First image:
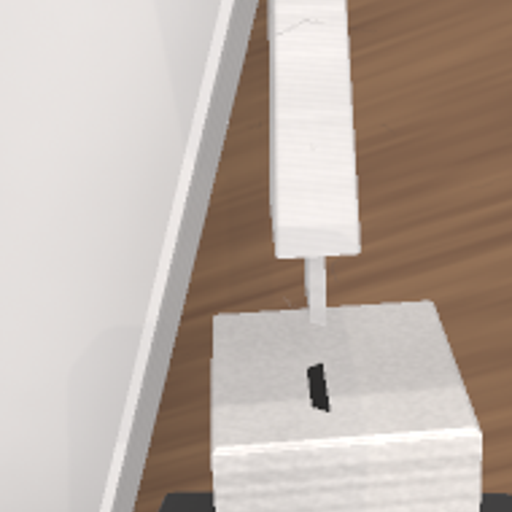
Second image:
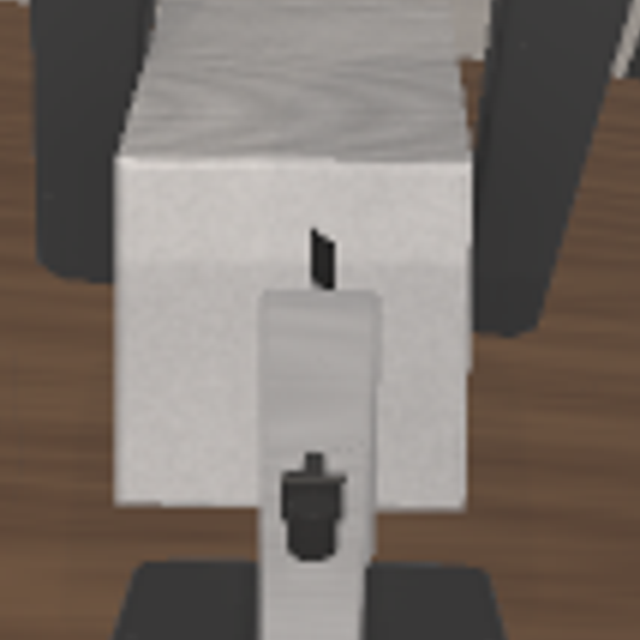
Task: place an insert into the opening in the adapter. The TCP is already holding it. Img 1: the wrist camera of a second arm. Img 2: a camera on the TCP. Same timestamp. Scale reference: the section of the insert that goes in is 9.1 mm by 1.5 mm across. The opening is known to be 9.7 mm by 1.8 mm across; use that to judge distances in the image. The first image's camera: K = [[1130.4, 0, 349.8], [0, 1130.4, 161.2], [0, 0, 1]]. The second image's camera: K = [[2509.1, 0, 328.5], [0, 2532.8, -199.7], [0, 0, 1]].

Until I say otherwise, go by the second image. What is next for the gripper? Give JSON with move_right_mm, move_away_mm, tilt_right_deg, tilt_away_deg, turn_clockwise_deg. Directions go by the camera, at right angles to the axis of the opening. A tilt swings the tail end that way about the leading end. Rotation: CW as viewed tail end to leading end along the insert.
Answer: {"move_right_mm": 0.0, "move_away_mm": 0.0, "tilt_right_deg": 0, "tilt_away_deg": 0, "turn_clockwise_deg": 0}
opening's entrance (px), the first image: [317, 386]
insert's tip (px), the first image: [315, 305]
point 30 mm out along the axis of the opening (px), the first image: [309, 109]
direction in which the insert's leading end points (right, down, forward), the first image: [0.02, 0.93, 0.36]
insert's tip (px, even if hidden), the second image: [320, 340]
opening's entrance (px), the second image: [322, 290]
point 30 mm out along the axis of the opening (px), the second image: [316, 472]
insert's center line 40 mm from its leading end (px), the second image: [311, 632]
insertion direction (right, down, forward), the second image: [0.01, -0.18, 0.98]
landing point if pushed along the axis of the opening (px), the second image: [322, 290]
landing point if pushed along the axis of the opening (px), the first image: [317, 386]
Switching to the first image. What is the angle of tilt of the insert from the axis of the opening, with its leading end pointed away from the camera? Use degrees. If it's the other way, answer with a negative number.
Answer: 0
